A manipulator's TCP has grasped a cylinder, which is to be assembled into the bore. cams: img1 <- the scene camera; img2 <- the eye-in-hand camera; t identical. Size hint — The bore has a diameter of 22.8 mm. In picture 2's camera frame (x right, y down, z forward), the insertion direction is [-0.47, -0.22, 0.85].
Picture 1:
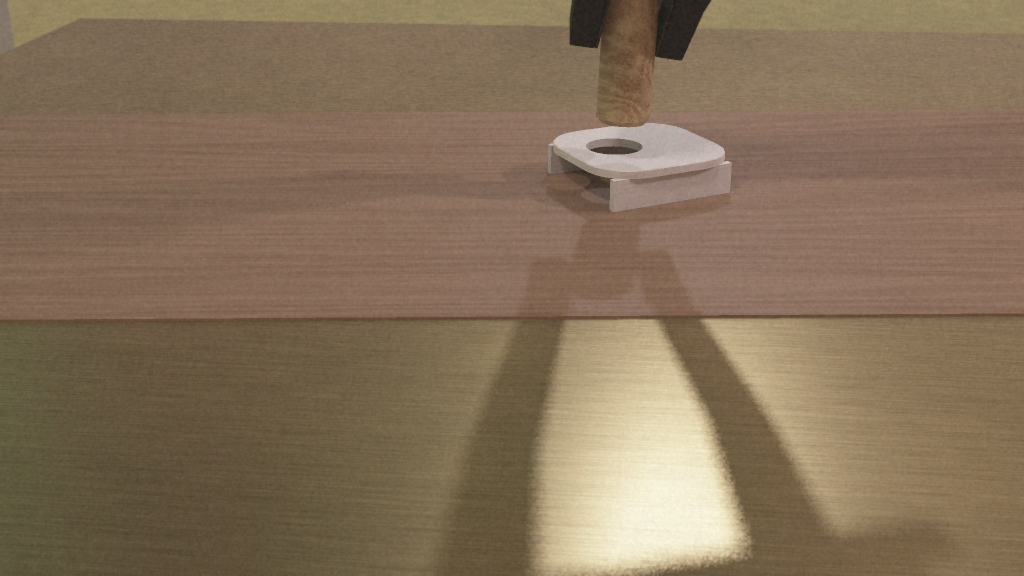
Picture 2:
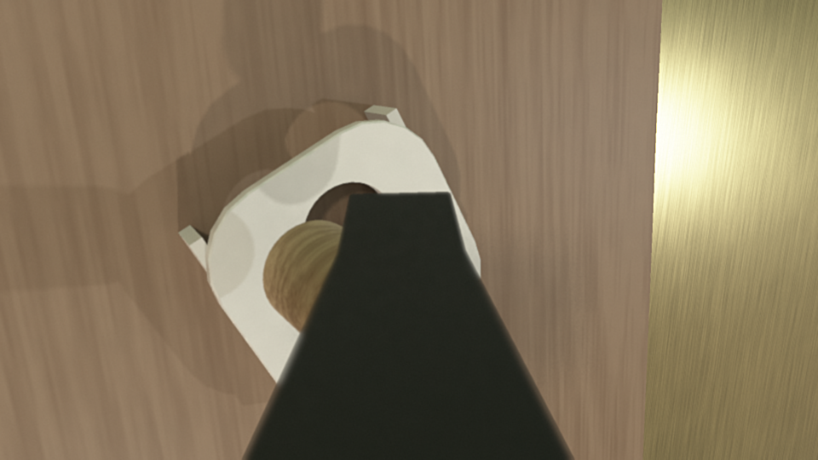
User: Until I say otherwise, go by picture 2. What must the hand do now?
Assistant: Swing the cylinder's back end 3.5° left and 2.4° up in the image, pivoting on its leading end. Shift the cylinder 15.3 mm right and 2.5 mm up in the image. Then guide it straight in.
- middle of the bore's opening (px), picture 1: (614, 146)
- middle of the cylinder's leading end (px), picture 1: (622, 122)
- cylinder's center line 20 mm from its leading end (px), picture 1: (626, 70)
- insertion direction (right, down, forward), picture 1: [0.00, 0.92, 0.39]
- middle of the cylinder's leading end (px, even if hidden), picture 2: (309, 268)
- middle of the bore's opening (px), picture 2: (351, 231)
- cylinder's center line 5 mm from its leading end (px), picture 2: (319, 276)
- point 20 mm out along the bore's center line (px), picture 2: (391, 253)
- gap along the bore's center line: 14.1 mm
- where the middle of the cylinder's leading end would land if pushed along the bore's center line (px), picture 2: (286, 251)
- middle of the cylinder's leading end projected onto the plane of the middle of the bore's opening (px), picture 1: (621, 157)
